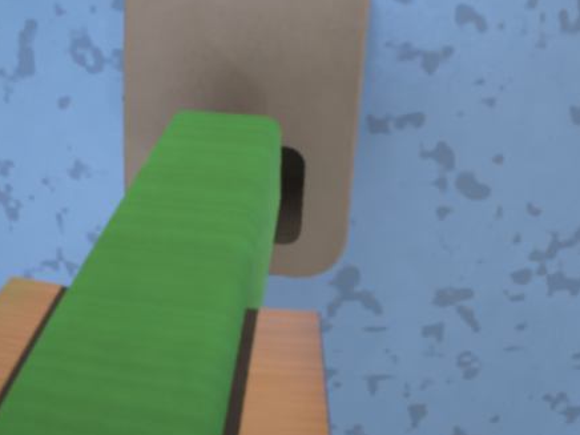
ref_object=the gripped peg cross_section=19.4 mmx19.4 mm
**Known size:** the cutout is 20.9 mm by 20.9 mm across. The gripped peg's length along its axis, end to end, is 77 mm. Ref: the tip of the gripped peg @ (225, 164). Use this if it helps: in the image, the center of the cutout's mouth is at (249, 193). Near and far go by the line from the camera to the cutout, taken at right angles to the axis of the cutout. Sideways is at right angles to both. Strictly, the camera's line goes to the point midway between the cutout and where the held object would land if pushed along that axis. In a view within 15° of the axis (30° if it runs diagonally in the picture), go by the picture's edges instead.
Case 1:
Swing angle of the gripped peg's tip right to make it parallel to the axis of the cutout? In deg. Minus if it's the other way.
4
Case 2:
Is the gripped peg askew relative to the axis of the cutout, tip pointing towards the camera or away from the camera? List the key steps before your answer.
Tip at (225, 164)
50 mm back along its center line: (159, 353)
If it were straight, that would be at (131, 330)
The difference has a component of 9.3 px away from the camera
At about 6.39 px/mm, that's 9.3 / 6.39 = 1.5 mm
Its back end leans asin(1.5 / 50) = 2° that way, so its tip points towards the camera
=> towards
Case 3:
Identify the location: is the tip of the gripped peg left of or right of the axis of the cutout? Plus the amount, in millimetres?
left, 6.2 mm
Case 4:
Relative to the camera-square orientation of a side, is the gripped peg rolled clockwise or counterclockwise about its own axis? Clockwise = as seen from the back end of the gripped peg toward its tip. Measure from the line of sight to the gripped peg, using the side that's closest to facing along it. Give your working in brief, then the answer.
Across its tip, its midline runs from (172, 160) to (280, 168)
Square to the camera, that would run from (174, 144) to (277, 183)
So it's rolled about 19° counterclockwise
=> counterclockwise
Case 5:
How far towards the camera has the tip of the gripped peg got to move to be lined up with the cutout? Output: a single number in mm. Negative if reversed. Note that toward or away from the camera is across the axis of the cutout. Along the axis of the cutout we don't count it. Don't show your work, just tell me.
-7.0
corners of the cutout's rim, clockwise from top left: (196, 135), (306, 148), (300, 246), (196, 233)
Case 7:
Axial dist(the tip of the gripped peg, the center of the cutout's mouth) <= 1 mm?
no
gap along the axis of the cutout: 8.1 mm
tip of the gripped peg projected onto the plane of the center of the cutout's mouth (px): (234, 148)
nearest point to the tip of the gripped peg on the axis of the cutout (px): (241, 211)
